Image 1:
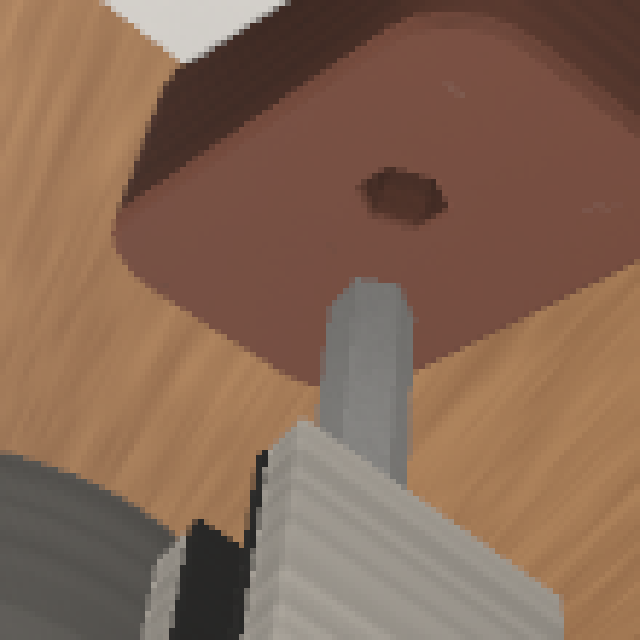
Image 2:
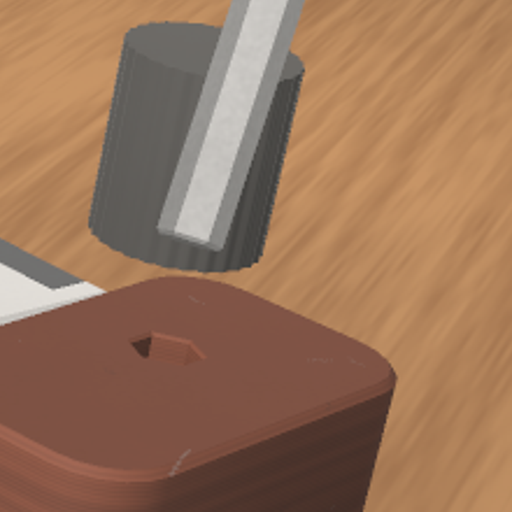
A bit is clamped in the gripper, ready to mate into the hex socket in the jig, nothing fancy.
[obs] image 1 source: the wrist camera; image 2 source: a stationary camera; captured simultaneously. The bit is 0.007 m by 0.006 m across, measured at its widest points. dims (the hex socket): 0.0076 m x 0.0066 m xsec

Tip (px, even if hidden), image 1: (372, 310)
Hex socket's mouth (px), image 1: (404, 199)
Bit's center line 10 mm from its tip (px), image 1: (367, 375)
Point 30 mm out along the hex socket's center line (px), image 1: (322, 498)
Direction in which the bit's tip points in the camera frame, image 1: [0.05, -0.53, 0.84]
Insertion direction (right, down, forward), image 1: [0.22, -0.81, 0.54]
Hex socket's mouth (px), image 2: (167, 348)
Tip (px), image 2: (188, 242)
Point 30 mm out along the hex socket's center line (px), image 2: (226, 71)
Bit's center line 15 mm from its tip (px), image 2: (235, 100)
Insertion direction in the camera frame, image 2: [-0.13, 0.88, 0.45]
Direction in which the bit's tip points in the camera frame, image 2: [-0.31, 0.95, 0.05]
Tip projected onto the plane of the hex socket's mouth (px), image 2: (165, 348)
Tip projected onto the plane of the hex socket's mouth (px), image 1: (402, 199)

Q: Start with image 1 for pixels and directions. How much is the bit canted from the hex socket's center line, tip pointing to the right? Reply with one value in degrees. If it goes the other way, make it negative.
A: -5

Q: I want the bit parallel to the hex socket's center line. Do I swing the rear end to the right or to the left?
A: Left

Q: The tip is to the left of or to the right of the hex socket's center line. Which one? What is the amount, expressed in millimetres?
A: 0.1 mm left

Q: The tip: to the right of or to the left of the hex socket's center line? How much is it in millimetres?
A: 0.1 mm left

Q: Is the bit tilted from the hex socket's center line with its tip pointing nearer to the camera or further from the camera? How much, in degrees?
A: 25 deg further

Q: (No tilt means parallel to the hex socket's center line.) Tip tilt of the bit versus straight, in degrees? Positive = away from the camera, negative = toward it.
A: +25°

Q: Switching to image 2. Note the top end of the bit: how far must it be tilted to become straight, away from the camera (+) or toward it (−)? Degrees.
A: -25°

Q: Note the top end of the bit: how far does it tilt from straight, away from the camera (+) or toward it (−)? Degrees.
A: 25°
